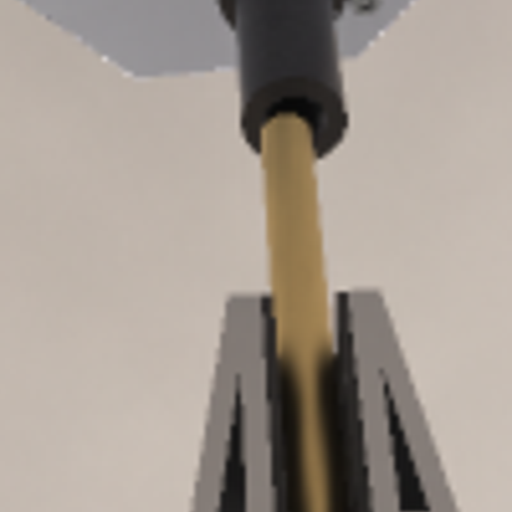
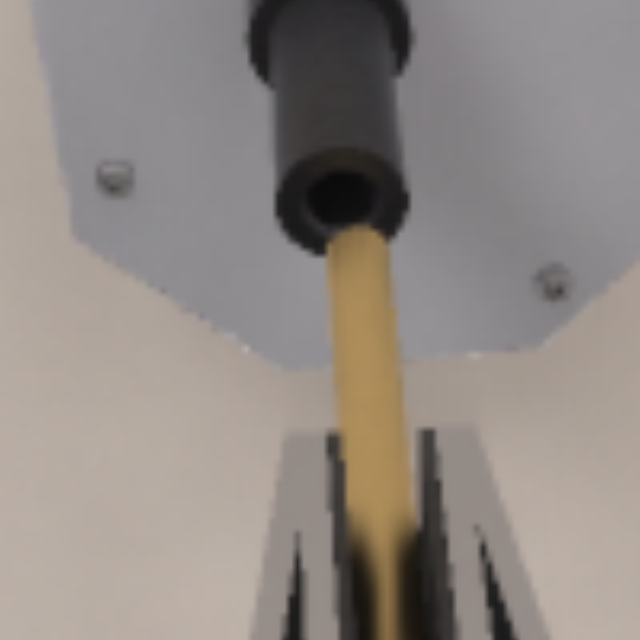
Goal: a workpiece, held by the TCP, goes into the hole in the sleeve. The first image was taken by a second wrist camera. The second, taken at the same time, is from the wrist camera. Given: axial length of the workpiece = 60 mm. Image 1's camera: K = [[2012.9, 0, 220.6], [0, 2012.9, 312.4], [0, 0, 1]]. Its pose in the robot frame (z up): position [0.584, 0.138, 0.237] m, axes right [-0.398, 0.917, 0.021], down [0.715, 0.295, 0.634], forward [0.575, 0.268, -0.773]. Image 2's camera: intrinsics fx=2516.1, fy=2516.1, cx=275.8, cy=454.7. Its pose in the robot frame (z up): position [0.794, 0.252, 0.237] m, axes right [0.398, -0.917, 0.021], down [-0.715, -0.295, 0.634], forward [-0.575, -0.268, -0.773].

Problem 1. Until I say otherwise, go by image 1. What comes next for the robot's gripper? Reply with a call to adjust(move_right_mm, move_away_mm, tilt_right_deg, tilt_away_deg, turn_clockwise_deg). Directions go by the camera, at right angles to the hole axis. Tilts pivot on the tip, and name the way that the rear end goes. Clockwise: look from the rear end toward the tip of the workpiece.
adjust(1.0, 1.7, 0, 0, 0)
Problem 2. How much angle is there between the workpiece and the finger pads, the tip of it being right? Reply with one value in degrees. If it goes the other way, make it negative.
0
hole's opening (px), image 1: (294, 122)
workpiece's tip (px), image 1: (286, 134)
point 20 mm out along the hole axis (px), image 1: (304, 236)
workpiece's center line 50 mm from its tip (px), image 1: (313, 466)
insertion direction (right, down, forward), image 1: [-0.02, -0.63, 0.77]
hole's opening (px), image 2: (342, 204)
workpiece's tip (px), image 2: (357, 251)
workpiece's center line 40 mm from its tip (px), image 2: (383, 575)
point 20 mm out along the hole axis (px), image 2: (352, 346)
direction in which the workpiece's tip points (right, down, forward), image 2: [-0.02, -0.64, 0.77]
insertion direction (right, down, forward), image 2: [-0.02, -0.63, 0.77]
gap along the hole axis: 4.7 mm
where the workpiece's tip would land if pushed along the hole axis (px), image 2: (354, 220)
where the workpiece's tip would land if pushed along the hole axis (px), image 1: (283, 109)
